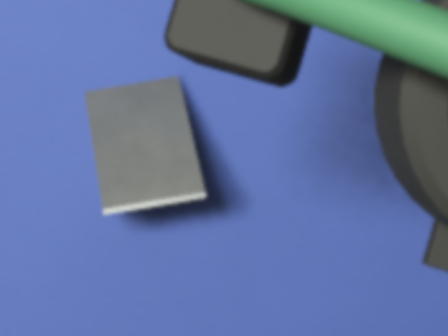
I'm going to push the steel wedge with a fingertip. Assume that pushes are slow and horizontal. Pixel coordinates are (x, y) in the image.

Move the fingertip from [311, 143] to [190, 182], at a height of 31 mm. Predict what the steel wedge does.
It slides, and turns clockwise by about 15° (seen from above).
